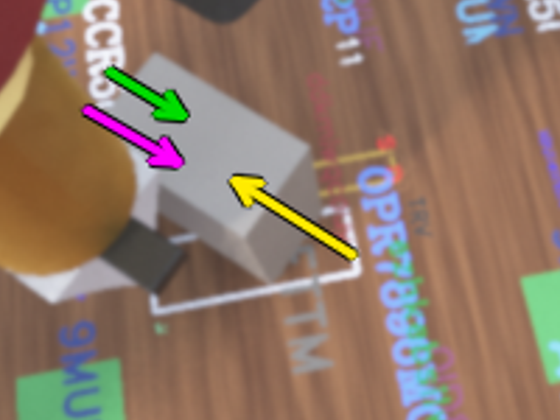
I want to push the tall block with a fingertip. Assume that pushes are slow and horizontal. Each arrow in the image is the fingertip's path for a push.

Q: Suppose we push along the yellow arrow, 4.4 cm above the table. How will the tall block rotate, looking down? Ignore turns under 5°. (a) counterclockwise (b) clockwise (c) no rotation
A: c
